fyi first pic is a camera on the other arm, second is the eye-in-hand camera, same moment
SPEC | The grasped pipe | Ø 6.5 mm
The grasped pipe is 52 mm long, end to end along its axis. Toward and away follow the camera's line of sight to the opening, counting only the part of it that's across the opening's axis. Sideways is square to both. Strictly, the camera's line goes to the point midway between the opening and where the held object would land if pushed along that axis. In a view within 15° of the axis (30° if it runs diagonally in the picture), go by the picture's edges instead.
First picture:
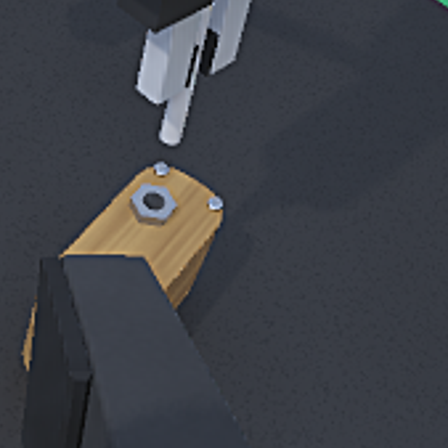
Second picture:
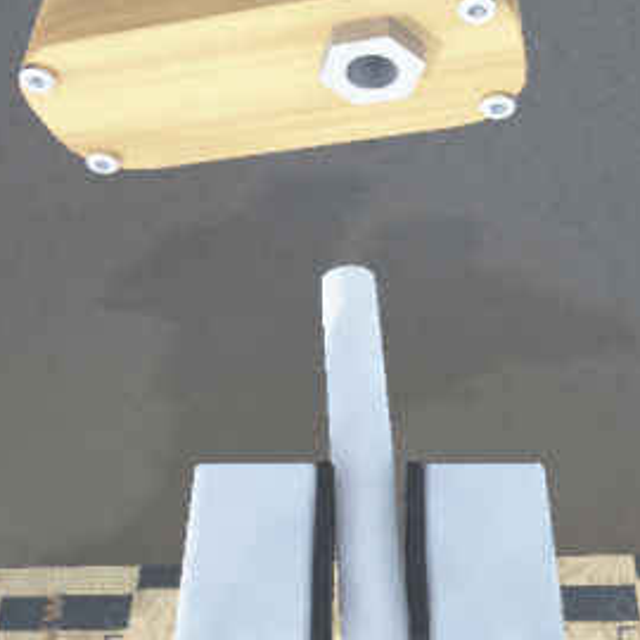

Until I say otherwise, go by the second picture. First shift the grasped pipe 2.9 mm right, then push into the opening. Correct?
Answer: No. Swing the grasped pipe's rear end 5° left and 7° farther from the camera, pivoting on its tip. Then make that move, and push it straight in.
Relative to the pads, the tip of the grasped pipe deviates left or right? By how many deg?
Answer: Left, 5°
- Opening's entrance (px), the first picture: (153, 201)
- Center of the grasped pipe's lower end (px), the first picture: (170, 137)
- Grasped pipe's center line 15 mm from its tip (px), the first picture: (179, 98)
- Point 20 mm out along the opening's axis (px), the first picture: (167, 162)
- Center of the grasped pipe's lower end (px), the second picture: (348, 281)
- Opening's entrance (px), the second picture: (371, 72)
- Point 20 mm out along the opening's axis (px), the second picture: (372, 189)
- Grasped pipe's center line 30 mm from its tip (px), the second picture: (368, 539)
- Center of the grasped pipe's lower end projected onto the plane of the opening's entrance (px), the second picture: (351, 72)
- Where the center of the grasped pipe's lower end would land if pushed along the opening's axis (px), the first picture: (147, 205)
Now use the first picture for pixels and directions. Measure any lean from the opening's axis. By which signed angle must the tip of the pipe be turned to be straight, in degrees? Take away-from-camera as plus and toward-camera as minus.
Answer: +8°
